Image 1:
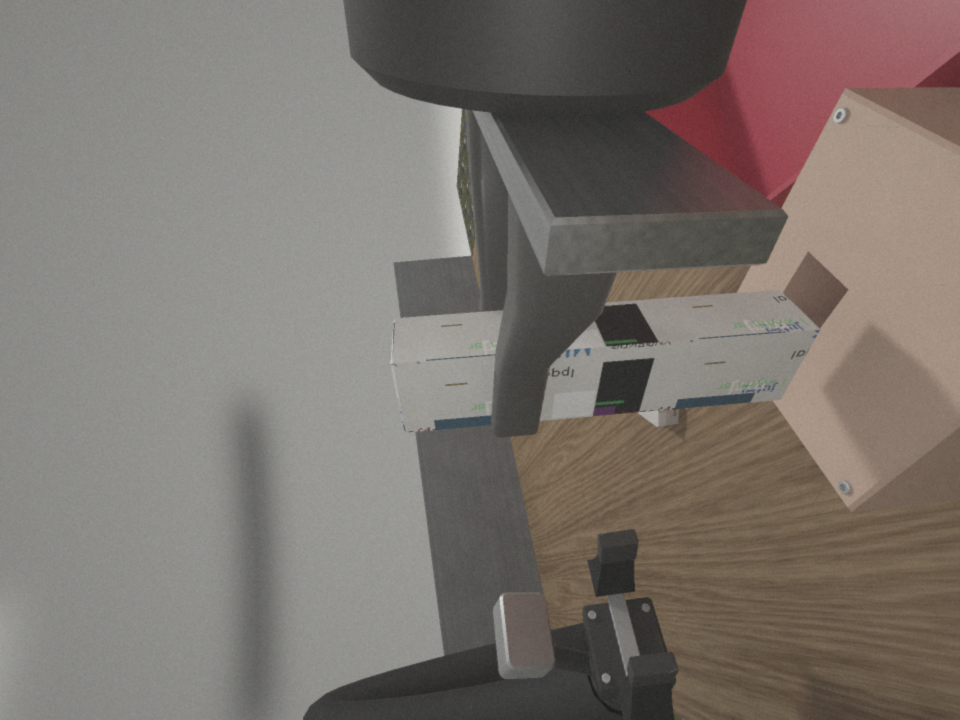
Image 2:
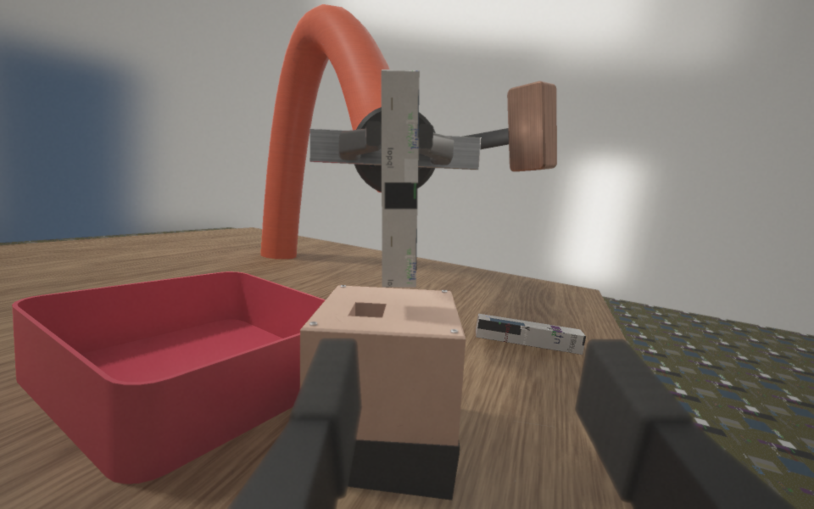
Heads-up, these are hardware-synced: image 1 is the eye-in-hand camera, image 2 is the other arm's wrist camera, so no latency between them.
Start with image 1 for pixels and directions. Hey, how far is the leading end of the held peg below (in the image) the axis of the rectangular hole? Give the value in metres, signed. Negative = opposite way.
+0.0123

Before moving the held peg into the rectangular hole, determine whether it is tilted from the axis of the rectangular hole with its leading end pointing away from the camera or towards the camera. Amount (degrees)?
towards, 3°

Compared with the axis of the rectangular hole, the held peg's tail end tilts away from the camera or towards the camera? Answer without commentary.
away

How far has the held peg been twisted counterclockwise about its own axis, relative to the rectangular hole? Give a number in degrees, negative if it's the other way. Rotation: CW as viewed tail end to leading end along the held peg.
+5

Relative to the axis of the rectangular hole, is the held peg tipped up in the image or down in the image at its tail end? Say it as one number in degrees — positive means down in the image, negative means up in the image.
+1

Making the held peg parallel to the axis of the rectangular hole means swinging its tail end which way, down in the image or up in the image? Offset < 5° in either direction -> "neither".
neither

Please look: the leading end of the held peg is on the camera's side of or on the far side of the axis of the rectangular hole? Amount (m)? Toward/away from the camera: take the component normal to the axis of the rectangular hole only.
camera's side, 0.0126 m

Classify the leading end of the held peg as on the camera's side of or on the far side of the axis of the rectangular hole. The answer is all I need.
camera's side
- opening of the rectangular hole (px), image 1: (804, 304)
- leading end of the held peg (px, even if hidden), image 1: (782, 345)
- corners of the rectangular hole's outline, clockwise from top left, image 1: (808, 251), (848, 289), (800, 355), (768, 316)
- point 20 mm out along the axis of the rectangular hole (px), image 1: (747, 307)
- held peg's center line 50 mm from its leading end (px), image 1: (617, 358)
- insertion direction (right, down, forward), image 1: [0.99, -0.07, 0.11]
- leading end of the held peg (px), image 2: (398, 281)
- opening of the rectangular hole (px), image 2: (368, 309)
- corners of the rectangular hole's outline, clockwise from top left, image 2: (355, 302), (386, 303), (382, 317), (347, 316)
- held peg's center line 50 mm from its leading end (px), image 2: (398, 196)
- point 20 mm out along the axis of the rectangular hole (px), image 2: (369, 277)
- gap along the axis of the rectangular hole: 0.0185 m
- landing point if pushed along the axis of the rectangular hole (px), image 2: (397, 311)
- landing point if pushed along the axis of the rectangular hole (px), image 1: (838, 341)

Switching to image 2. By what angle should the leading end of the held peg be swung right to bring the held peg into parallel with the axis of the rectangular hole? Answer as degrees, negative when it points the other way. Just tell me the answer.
-2
